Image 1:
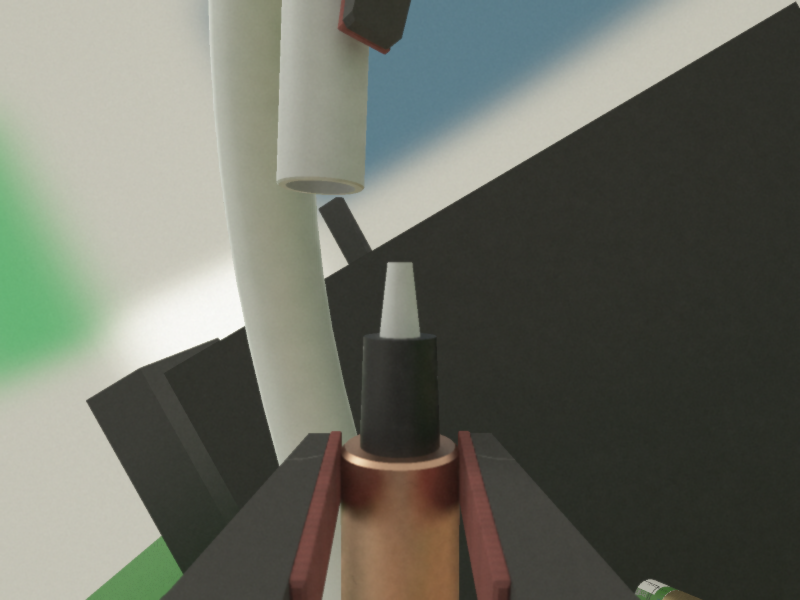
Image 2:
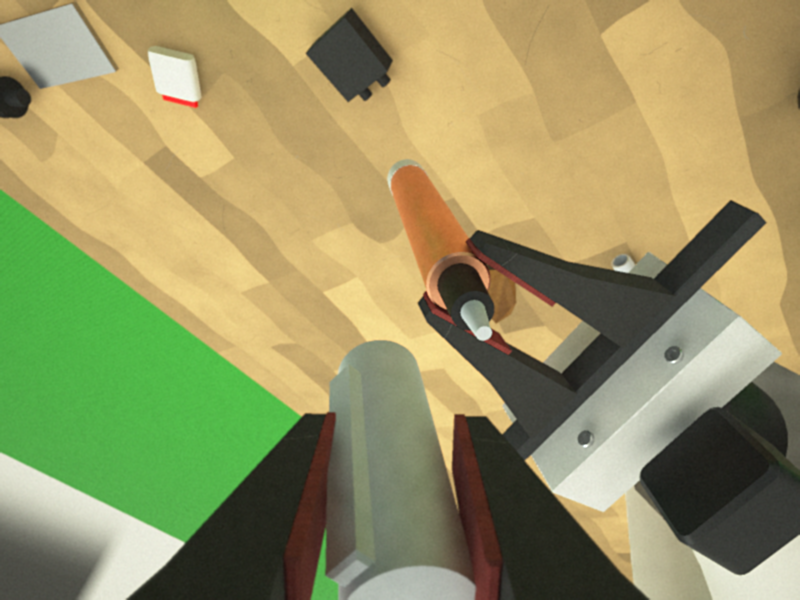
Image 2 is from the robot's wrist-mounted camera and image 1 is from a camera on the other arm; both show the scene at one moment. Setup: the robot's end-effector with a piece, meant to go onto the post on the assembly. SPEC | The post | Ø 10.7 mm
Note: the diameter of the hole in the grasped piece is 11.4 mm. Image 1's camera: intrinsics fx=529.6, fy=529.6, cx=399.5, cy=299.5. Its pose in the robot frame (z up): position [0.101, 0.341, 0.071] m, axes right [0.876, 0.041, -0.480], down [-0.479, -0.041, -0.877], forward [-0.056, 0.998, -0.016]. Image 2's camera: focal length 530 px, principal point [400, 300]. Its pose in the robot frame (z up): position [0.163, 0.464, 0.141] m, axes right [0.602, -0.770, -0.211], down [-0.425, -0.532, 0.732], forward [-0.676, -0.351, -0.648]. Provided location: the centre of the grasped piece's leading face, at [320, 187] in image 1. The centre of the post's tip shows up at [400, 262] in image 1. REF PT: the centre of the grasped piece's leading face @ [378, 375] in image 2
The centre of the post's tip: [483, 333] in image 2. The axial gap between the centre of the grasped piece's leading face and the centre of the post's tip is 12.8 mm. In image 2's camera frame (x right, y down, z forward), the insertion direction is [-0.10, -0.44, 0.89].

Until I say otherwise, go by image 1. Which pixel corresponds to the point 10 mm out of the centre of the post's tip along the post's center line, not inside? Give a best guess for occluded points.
[400, 186]
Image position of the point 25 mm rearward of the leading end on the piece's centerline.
[325, 33]
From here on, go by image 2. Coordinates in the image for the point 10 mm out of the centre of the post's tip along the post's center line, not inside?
[497, 360]
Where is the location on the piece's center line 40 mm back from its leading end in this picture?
[406, 576]
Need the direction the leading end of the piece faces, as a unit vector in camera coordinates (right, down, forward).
[-0.11, -0.40, 0.91]
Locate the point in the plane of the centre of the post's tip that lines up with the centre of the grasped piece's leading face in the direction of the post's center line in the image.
[374, 338]
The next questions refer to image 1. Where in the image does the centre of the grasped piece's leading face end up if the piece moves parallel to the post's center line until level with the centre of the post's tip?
[321, 265]
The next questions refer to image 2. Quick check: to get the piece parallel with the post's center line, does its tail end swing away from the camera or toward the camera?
away
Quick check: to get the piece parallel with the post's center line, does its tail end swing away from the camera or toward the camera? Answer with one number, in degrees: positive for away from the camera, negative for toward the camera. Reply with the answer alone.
2
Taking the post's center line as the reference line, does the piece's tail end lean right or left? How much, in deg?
right, 1°
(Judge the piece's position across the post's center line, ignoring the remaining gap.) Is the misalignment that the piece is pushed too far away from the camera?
No
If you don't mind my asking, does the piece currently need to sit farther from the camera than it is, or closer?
farther
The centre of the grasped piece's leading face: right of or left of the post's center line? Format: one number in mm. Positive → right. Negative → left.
-21
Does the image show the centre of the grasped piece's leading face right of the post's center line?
no
